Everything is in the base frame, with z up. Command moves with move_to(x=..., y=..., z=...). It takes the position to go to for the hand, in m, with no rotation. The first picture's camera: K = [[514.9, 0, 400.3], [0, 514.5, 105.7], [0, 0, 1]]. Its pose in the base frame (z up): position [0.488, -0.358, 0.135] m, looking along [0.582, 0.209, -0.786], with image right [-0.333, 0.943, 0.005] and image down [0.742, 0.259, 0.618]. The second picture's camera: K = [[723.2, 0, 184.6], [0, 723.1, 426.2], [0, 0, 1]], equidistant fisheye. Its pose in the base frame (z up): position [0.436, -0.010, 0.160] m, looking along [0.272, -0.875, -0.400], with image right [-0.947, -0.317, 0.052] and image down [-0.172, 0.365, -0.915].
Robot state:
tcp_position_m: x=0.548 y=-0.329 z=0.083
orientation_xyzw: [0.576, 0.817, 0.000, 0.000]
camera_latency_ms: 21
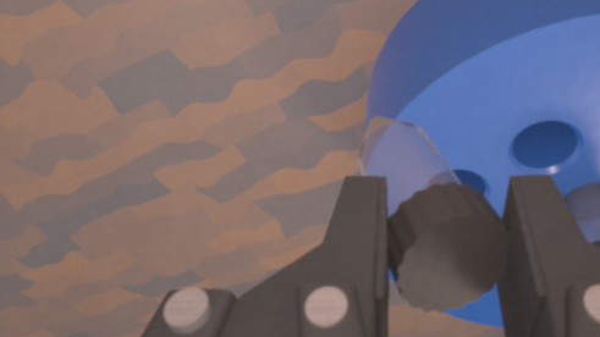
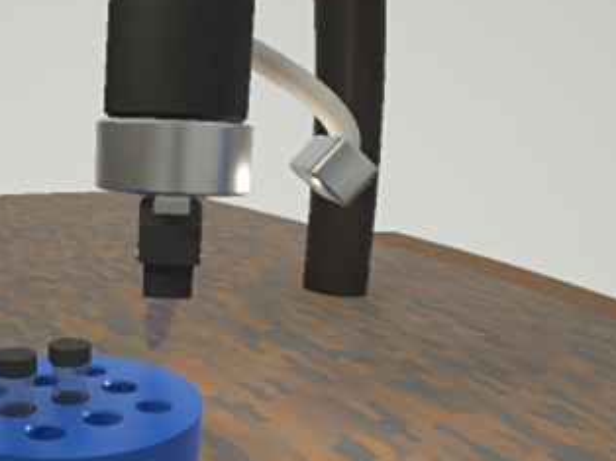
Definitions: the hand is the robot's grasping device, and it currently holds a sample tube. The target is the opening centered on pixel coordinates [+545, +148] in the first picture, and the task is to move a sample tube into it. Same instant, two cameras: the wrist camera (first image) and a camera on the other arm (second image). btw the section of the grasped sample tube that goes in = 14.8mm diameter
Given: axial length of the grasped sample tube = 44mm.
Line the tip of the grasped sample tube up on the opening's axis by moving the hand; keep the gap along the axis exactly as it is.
move_to(x=0.547, y=-0.286, z=0.083)
